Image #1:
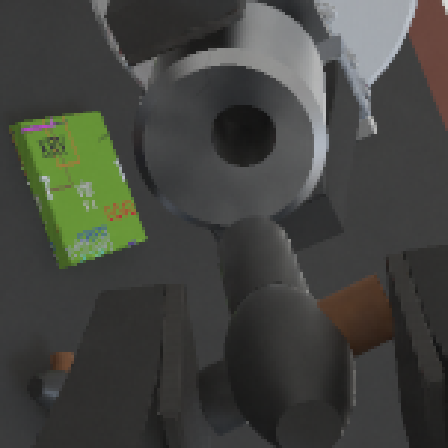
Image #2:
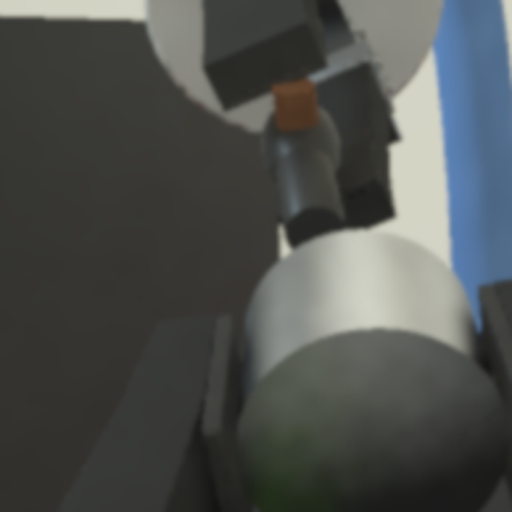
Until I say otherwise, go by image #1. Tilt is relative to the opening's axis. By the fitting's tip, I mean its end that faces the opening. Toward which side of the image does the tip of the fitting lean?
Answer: Left
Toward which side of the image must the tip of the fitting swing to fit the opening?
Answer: Right
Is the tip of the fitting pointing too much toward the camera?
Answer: No
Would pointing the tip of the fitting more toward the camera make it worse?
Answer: No
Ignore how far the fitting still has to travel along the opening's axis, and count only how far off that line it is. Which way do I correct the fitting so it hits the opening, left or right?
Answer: left
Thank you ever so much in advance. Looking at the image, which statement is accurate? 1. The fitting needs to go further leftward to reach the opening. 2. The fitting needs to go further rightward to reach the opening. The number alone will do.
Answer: 1
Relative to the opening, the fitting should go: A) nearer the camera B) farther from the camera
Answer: A
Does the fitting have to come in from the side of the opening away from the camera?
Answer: Yes
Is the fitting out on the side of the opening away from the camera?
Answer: Yes
